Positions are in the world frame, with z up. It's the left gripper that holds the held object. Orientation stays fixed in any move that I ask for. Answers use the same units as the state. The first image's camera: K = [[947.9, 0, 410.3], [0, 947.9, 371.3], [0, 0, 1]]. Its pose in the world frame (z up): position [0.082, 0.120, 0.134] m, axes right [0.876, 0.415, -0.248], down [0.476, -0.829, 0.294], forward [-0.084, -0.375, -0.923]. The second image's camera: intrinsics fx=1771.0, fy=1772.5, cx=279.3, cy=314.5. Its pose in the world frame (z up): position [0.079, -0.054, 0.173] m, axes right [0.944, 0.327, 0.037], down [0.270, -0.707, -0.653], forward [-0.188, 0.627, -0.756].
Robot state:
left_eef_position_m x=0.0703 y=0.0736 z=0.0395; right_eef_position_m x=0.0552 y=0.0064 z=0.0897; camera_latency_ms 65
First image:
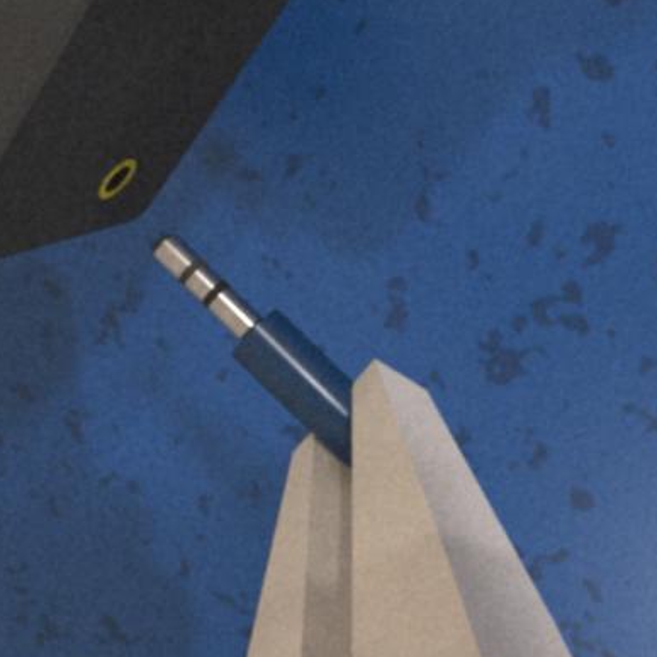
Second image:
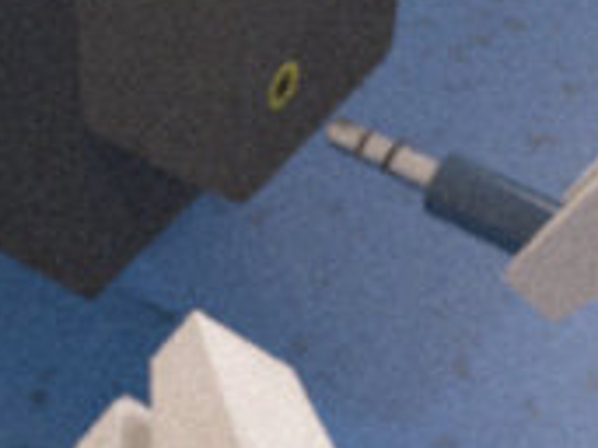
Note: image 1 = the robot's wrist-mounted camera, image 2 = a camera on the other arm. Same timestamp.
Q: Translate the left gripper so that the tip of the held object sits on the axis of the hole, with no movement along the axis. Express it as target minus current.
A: x=0.0006 y=0.0023 z=0.0005
